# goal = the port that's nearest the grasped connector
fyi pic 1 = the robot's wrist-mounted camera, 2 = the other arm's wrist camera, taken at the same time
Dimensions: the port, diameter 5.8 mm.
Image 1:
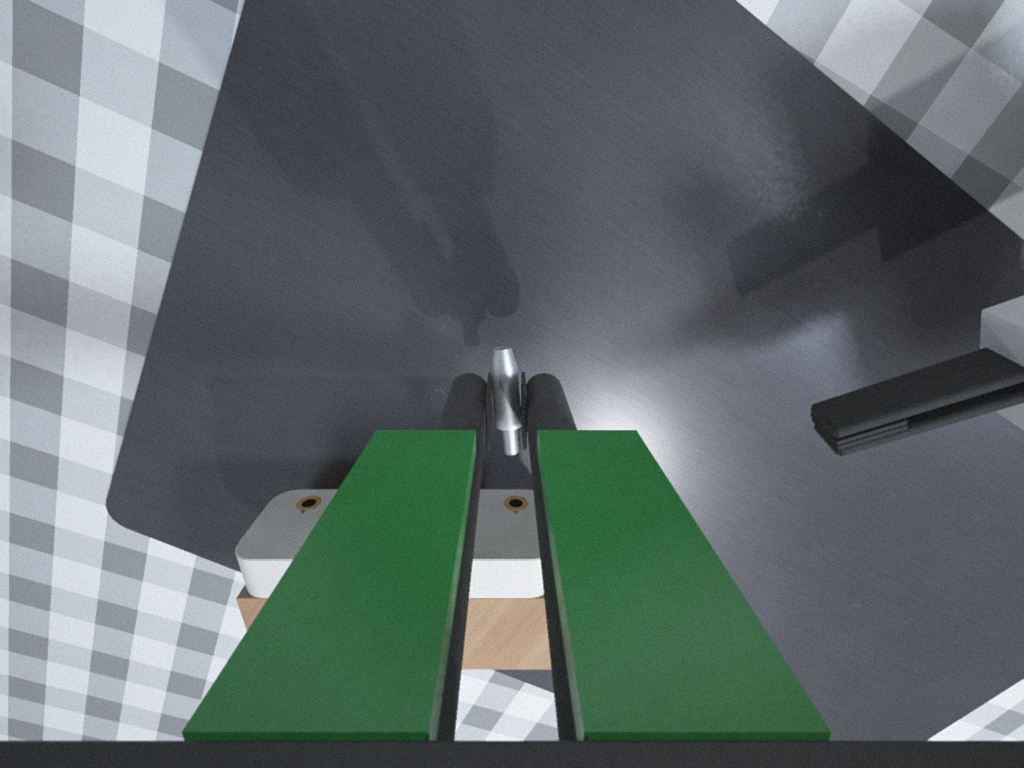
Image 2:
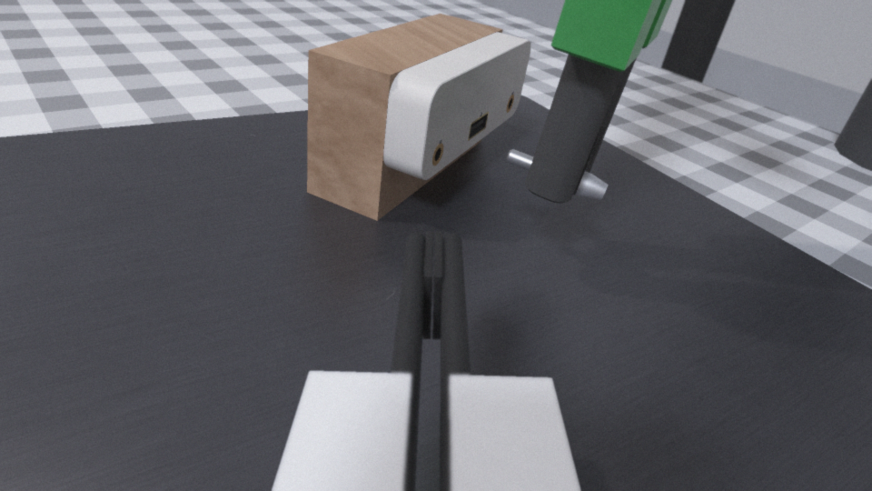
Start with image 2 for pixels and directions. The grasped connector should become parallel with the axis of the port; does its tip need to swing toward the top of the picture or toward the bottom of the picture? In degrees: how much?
Down, 3°
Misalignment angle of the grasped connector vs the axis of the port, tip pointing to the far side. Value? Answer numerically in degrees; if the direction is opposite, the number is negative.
-7
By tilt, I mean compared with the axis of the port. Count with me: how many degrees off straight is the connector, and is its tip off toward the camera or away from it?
7 degrees, toward the camera.
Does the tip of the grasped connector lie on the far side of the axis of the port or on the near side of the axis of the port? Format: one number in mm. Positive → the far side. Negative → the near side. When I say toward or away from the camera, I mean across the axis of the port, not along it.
-2.0
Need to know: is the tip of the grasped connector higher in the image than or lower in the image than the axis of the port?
Higher
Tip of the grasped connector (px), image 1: [511, 453]
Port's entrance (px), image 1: [515, 503]
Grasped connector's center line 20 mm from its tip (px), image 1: [506, 401]
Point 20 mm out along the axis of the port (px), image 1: [516, 460]
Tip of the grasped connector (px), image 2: [508, 154]
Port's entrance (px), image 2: [437, 154]
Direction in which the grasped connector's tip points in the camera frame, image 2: [-0.90, -0.39, 0.20]
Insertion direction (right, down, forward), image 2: [-0.88, -0.36, 0.32]
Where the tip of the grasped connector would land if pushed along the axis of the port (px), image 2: [443, 133]
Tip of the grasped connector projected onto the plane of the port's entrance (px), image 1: [511, 517]
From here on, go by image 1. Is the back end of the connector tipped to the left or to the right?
left
